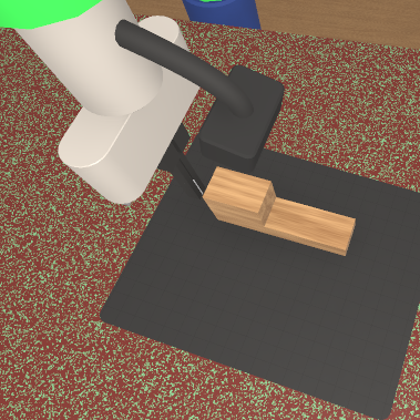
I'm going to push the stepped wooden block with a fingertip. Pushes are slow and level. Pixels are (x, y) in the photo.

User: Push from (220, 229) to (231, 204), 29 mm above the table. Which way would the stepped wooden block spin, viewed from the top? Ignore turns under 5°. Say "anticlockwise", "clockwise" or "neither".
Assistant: clockwise
